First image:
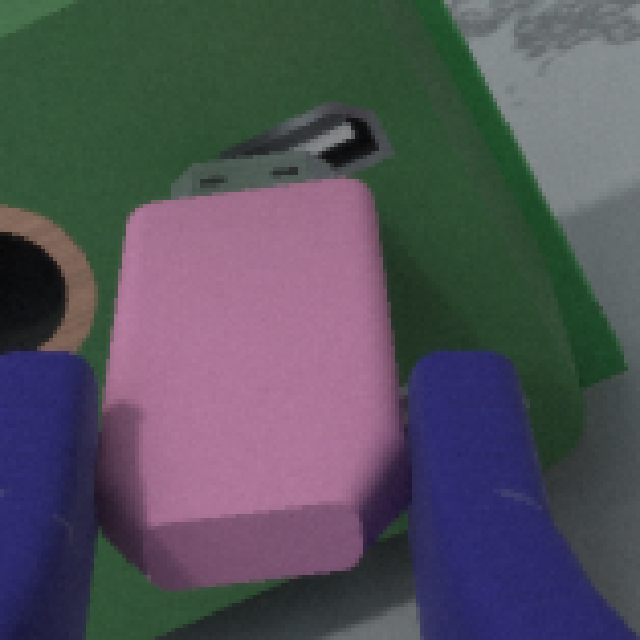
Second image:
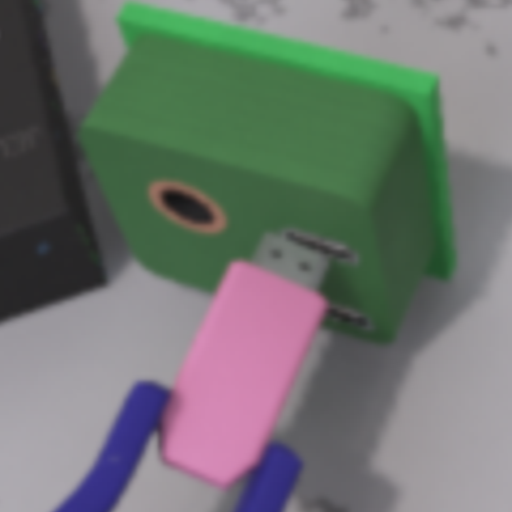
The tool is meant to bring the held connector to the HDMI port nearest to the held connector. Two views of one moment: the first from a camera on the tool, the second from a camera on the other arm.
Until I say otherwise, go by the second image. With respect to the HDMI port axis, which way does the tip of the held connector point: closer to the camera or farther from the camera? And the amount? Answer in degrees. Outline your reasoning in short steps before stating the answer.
If it were straight, the held connector would be seen about 64° from end-on
It's seen about 64° from end-on
Its rear end leans 64 - 64 = 0°
Final answer: 0 degrees
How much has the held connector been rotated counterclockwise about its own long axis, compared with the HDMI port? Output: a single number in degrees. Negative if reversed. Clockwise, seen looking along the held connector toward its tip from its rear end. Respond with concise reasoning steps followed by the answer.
Across its tip, its midline runs from (264, 233) to (329, 262)
Matched to the HDMI port, that would run from (265, 238) to (329, 256)
So it's rolled about 19° clockwise
Final answer: -19
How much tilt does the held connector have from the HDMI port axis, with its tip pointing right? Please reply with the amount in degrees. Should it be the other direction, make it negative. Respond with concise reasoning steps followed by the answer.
Tip at (297, 247)
50 mm back along its center line: (195, 469)
If it were straight, that would be at (192, 468)
The difference has a component of 3.8 px right
At about 5.43 px/mm, that's 3.8 / 5.43 = 0.7 mm
Its rear end leans asin(0.7 / 50) = 1° that way, so its tip points left
Final answer: -1
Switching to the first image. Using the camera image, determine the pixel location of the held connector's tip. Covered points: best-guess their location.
(252, 178)
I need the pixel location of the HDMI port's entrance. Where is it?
(293, 159)
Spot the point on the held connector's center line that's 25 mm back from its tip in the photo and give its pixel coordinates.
(252, 327)
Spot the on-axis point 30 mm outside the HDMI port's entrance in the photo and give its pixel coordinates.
(297, 340)
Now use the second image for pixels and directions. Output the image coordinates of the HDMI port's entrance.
(318, 245)
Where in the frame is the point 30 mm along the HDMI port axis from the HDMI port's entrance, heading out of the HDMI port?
(258, 373)
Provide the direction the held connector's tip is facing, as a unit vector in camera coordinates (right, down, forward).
[0.32, -0.84, 0.44]
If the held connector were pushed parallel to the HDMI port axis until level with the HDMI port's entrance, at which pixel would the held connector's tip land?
(302, 237)
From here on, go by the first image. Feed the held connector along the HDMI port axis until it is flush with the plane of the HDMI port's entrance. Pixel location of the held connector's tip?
(253, 166)
